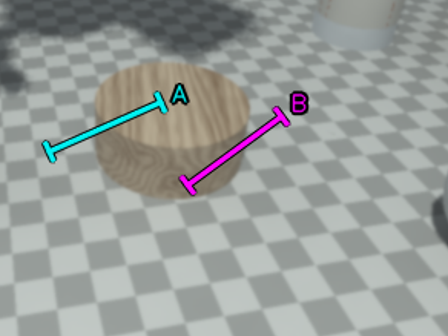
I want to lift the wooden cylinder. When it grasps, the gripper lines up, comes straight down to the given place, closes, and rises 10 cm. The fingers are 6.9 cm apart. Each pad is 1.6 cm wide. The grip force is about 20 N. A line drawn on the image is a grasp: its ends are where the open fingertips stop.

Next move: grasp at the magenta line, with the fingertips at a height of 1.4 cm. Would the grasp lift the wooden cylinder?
No.
